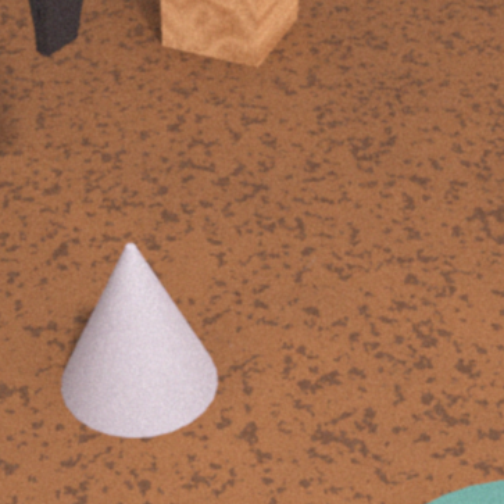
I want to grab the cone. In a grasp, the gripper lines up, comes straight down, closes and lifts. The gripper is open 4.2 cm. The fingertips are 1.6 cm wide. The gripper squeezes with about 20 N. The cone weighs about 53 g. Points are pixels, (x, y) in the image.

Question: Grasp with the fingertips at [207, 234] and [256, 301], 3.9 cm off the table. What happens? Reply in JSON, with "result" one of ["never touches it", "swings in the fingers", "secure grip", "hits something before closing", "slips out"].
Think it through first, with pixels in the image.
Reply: Way in: clear.
Between the pads: nothing. They close 1.9 cm to the side of it.
Answer: {"result": "never touches it"}
